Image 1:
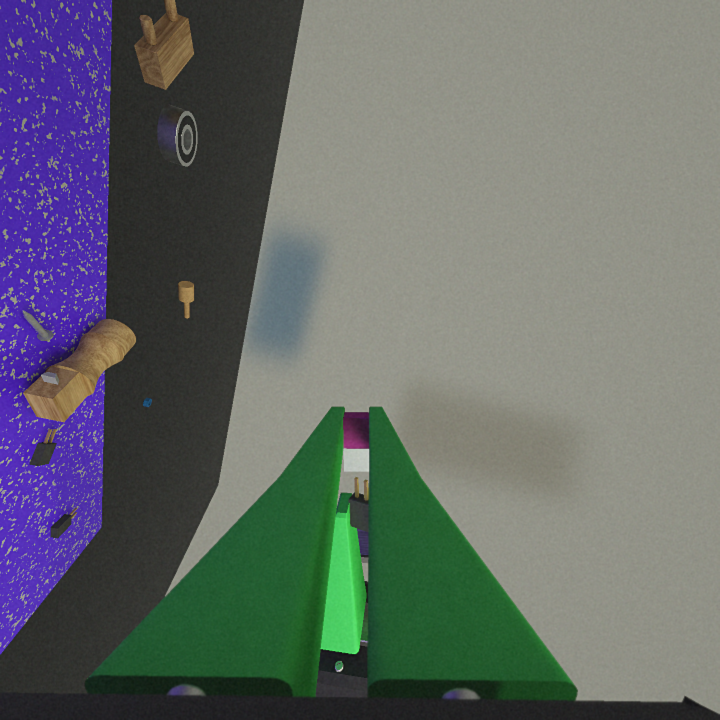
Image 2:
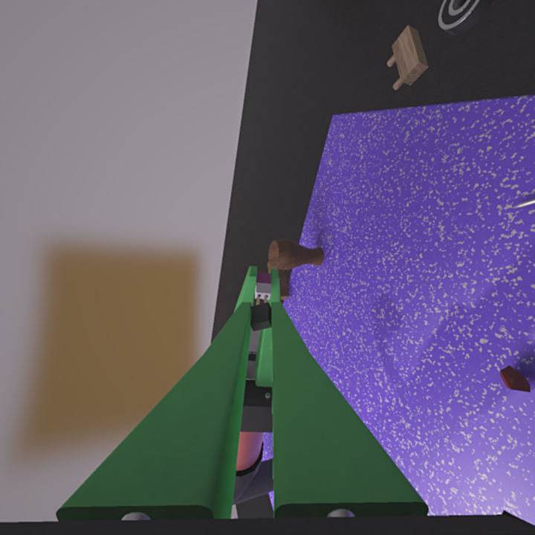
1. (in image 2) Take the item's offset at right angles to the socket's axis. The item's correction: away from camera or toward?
Away from the camera.
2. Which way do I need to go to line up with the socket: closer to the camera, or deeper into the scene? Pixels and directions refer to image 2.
Deeper into the scene.
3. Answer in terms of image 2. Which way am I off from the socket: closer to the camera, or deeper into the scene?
Closer to the camera.
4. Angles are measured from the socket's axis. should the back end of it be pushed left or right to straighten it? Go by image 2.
right
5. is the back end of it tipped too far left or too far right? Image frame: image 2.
left
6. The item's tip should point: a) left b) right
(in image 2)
a
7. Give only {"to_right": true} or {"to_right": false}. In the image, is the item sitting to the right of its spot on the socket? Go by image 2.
{"to_right": false}
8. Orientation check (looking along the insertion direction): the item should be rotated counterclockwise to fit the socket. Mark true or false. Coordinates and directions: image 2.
False
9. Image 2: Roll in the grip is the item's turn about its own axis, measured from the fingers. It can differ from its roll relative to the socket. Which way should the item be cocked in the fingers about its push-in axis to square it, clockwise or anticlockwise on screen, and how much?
clockwise, 17°
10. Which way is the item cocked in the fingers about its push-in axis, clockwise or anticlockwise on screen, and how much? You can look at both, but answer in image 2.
anticlockwise, 17°
